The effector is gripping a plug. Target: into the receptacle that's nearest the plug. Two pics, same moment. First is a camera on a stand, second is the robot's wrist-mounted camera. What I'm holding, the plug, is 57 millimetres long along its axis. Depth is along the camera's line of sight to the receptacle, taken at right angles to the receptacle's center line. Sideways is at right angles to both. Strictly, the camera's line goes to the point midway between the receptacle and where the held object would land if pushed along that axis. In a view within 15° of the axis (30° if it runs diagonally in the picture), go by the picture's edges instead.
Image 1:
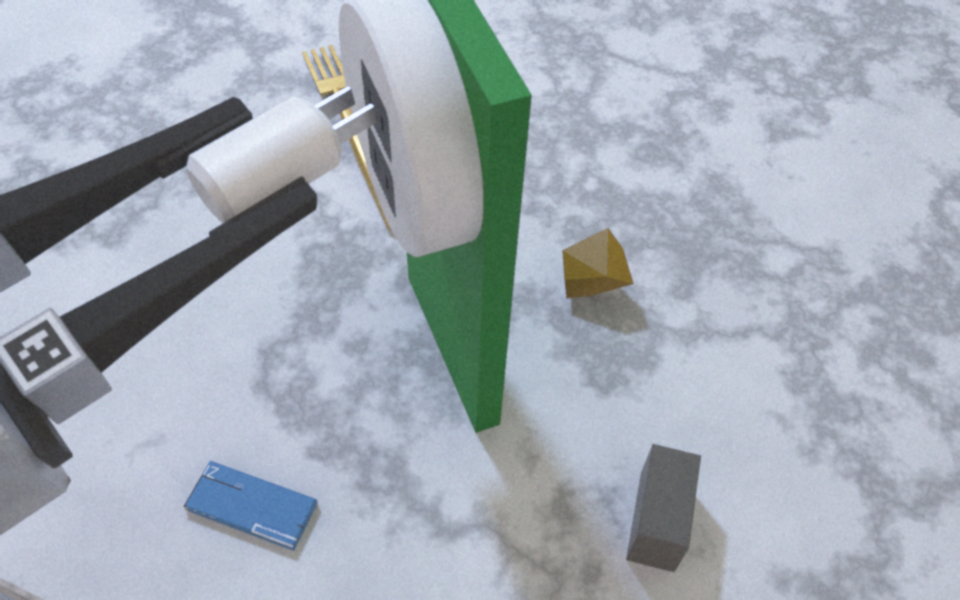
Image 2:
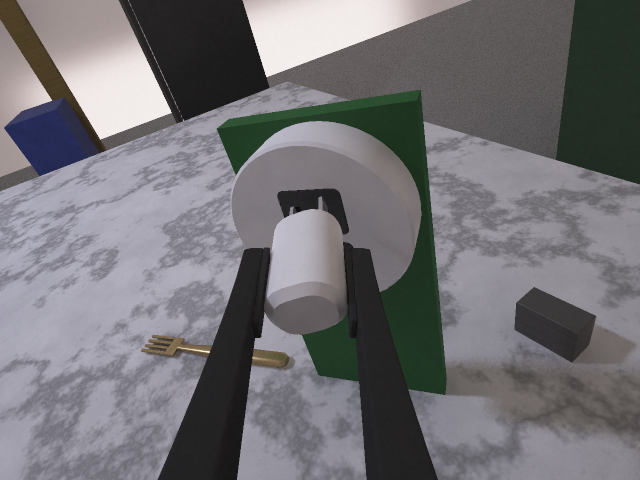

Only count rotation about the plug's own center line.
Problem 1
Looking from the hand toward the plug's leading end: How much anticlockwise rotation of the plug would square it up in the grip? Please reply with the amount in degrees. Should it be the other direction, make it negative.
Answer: -23
